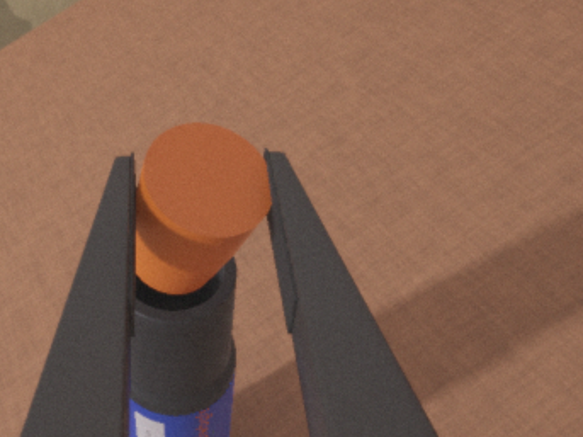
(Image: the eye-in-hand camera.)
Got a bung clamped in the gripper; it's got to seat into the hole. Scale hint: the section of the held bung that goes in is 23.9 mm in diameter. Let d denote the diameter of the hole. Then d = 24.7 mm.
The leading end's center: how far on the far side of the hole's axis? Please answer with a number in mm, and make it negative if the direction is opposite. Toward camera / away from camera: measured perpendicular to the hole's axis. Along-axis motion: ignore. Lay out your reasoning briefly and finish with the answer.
Leading end at (172, 250), hole at (172, 266)
Gap along the axis ≈ 10.5 mm
Pushed straight in, it lands at (172, 279)
Its miss has a component of 12.3 px nearer to the camera
Scale that way ≈ 3.45 px/mm
Offset = 12.3 / 3.45 = 3.6 mm
Final answer: -3.6

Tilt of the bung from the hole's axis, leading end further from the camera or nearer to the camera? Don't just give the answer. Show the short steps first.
Leading end at (172, 250)
30 mm back along its center line: (206, 181)
If it were straight, that would be at (170, 154)
The difference has a component of 22.6 px nearer to the camera
At about 3.63 px/mm, that's 22.6 / 3.63 = 6.2 mm
Its rear end leans asin(6.2 / 30) = 12° that way, so its leading end points further from the camera
Final answer: further

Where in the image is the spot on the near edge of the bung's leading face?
(170, 293)

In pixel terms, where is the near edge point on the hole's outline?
(173, 310)

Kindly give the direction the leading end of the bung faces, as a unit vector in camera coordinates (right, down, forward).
[-0.18, 0.58, 0.79]

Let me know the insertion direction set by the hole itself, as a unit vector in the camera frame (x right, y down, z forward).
[0.05, 0.75, 0.66]

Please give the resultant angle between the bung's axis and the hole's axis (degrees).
18°
